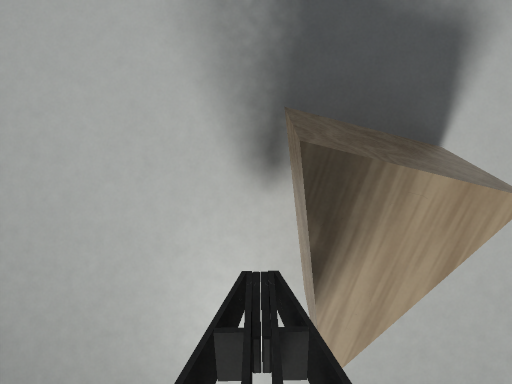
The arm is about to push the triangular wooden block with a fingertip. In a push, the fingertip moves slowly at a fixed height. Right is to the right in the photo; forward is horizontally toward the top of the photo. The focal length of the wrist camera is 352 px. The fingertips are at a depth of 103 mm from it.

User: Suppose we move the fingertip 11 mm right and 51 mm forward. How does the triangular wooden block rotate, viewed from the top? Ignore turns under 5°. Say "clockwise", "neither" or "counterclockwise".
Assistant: clockwise

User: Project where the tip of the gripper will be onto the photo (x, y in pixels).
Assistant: (310, 109)

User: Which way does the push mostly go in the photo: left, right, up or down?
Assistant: up

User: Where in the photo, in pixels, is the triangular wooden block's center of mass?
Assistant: (358, 216)

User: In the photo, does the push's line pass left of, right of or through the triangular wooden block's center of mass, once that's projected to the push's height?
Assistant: Left of it
